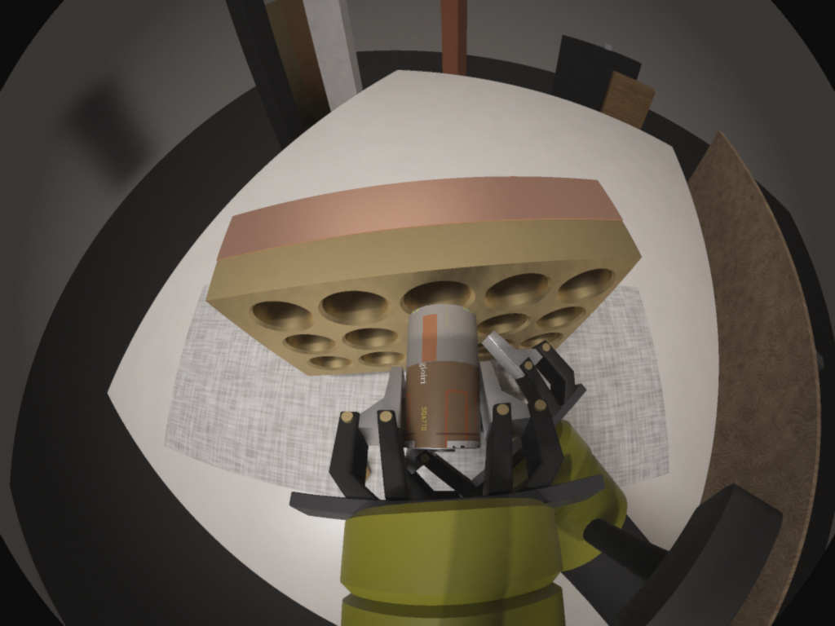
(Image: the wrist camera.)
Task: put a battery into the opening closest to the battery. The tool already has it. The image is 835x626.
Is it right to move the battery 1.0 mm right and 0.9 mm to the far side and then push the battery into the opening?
No. That move goes the wrong way. Tilt the battery's rear end 6.4° right, pivoting on its leading end. Move the battery 1.0 mm left and 0.9 mm to the far side. Then push it straight in.

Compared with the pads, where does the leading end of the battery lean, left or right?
Right
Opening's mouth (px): (437, 301)
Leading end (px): (442, 319)
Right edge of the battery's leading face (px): (476, 318)
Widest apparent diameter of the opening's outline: 68 px
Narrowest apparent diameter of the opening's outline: 32 px
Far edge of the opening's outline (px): (440, 316)
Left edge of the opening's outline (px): (404, 306)
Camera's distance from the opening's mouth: 14.9 cm
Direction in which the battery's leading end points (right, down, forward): [0.03, -0.89, 0.45]
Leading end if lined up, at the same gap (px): (440, 320)
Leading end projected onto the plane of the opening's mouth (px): (439, 300)
